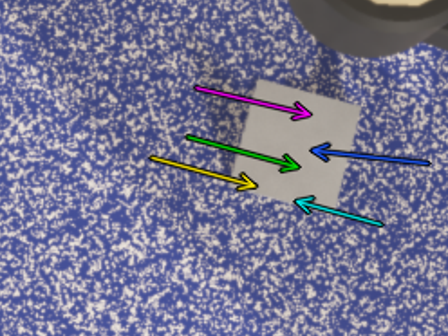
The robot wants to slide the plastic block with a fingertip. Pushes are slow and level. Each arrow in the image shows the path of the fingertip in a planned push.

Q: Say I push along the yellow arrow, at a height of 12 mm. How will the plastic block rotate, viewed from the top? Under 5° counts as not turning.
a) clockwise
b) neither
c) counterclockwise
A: c
